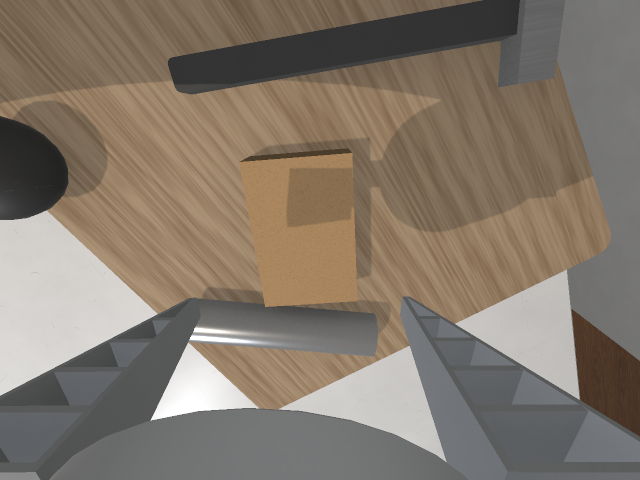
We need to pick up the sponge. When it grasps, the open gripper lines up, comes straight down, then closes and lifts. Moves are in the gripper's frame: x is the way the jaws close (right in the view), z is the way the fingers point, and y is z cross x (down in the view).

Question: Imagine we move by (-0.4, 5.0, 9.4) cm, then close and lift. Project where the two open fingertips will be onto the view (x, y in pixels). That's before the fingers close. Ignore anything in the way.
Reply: (250, 288) and (360, 288)

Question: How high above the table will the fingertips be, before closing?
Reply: 0.8 cm

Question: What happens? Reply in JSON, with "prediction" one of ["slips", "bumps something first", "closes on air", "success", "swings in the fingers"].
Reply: {"prediction": "success"}

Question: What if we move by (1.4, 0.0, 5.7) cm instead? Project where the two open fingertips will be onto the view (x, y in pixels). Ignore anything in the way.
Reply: (257, 251) and (401, 250)

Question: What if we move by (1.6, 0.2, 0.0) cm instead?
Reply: (235, 310) and (436, 309)

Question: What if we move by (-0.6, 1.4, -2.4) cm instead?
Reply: (164, 375) and (398, 374)

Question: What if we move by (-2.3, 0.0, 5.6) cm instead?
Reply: (196, 252) and (340, 251)
